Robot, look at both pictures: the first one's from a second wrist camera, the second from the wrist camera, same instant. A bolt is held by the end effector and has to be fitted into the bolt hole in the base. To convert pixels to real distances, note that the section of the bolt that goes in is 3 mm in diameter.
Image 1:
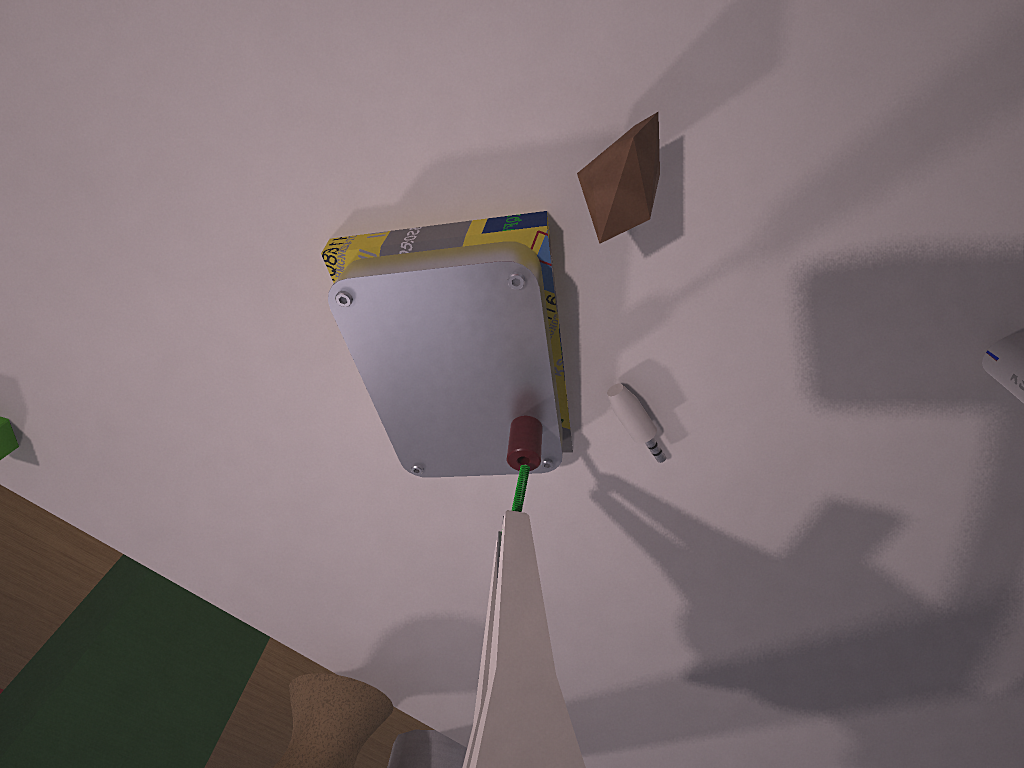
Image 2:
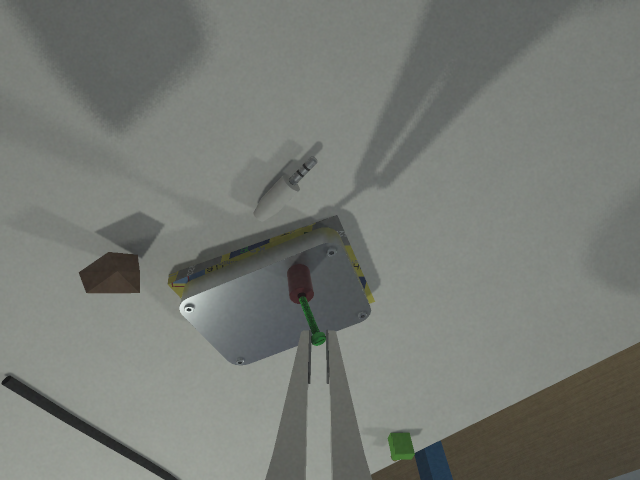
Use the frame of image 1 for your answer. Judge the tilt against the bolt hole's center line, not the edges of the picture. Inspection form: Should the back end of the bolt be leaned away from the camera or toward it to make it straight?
The back end should be leaned 10° toward the camera.
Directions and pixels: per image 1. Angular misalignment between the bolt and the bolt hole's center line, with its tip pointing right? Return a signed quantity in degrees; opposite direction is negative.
+6
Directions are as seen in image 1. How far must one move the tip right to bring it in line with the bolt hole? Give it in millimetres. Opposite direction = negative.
-0.7
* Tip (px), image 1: (525, 467)
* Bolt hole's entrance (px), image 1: (523, 461)
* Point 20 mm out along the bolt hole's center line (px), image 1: (518, 518)
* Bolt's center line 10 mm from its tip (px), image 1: (519, 497)
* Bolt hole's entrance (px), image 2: (301, 296)
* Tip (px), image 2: (302, 298)
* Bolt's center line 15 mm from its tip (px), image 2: (314, 328)
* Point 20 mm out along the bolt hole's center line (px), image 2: (307, 335)
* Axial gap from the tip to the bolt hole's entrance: 2.1 mm
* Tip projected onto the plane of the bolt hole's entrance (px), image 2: (301, 294)
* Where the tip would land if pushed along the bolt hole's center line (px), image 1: (525, 461)
